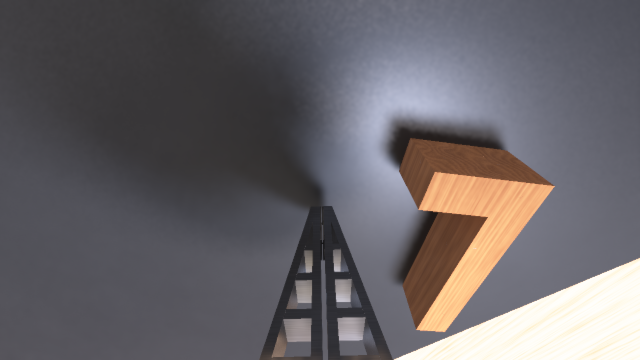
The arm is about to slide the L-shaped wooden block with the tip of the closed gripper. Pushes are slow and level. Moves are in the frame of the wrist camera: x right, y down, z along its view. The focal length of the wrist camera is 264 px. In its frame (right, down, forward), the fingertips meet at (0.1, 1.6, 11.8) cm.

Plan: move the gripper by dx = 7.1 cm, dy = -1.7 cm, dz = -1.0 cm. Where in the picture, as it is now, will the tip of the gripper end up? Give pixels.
(496, 179)

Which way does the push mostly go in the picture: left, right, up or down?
right

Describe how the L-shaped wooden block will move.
It slides, and turns clockwise by about 30° (seen from above).
